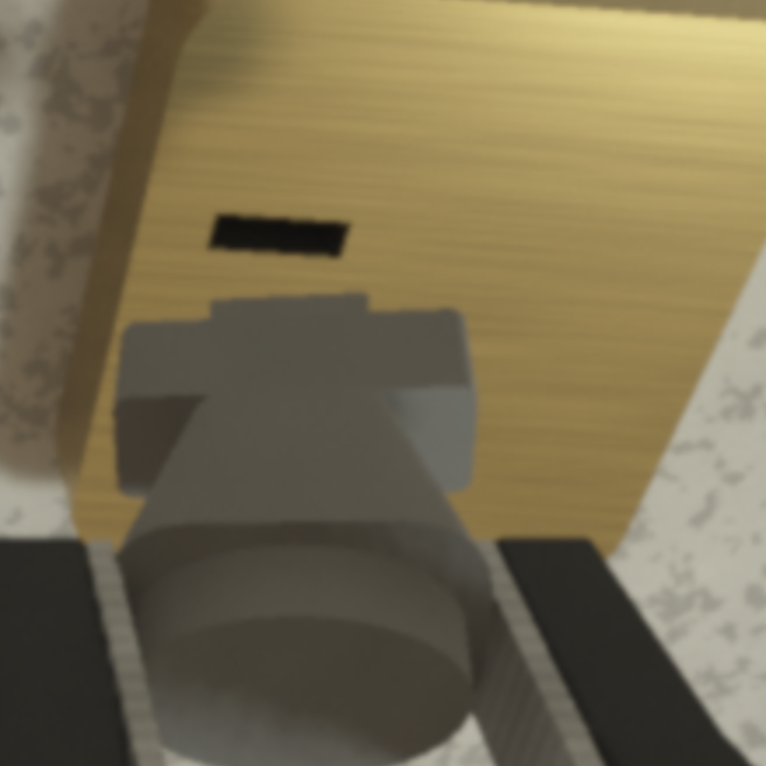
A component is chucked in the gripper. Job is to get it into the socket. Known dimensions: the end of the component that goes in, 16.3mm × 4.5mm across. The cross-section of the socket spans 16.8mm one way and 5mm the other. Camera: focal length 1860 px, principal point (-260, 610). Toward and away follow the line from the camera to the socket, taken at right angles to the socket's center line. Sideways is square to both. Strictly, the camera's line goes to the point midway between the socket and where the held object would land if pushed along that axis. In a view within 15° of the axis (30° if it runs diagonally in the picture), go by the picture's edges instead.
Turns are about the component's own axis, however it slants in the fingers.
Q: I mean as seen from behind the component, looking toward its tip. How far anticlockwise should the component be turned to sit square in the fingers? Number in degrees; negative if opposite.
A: -10
